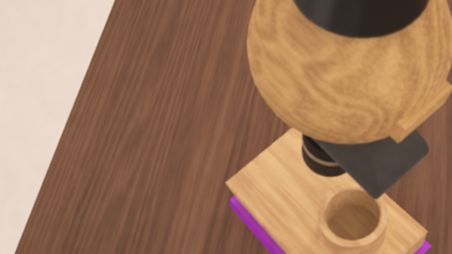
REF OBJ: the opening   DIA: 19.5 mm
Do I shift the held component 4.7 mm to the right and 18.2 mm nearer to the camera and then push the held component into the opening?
No. Swing the held component's back end 8.6 deg to the left and 6.0 deg further from the camera, pivoting on its tip. Then make that move, and push it straight in.
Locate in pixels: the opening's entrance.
(352, 213)
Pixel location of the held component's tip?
(329, 152)
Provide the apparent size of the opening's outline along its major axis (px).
55
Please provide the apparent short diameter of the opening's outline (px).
51
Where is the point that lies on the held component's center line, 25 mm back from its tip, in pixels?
(336, 114)
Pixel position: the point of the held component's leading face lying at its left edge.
(303, 154)
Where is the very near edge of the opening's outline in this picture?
(356, 239)
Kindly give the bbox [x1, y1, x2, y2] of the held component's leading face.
[303, 128, 355, 176]
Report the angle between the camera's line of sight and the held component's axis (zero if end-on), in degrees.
25.4
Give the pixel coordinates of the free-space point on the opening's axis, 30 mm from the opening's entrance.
(348, 175)
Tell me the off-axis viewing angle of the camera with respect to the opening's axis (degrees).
21.3
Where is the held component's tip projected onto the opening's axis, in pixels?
(350, 198)
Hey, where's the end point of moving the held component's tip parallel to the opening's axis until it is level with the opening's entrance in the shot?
(332, 170)
